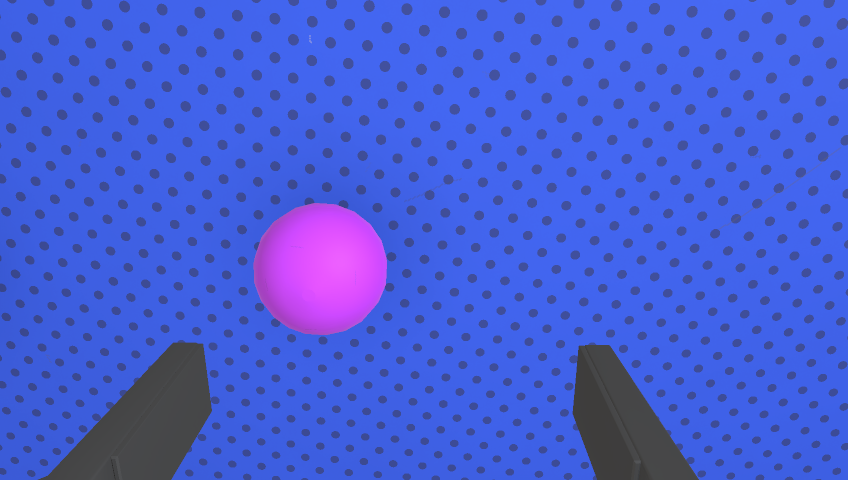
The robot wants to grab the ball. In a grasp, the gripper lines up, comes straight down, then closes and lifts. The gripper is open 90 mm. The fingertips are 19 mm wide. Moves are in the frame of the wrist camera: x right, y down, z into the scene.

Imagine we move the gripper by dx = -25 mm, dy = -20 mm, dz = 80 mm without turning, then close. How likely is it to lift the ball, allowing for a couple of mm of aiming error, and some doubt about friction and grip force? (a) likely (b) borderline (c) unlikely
a

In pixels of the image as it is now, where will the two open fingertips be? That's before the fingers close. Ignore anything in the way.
(216, 276) and (454, 277)

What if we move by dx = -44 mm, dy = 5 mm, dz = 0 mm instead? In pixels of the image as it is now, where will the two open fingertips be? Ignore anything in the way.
(29, 398) and (395, 401)

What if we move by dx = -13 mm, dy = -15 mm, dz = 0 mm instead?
(156, 315) and (523, 317)

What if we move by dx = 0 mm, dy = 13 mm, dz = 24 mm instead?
(239, 403) and (554, 406)

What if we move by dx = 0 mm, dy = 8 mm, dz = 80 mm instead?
(283, 350) and (521, 351)

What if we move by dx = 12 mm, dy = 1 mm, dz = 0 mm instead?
(256, 380) and (624, 382)

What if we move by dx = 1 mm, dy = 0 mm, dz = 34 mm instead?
(251, 352) and (550, 353)

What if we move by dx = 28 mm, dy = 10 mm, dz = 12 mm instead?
(327, 405) and (667, 407)
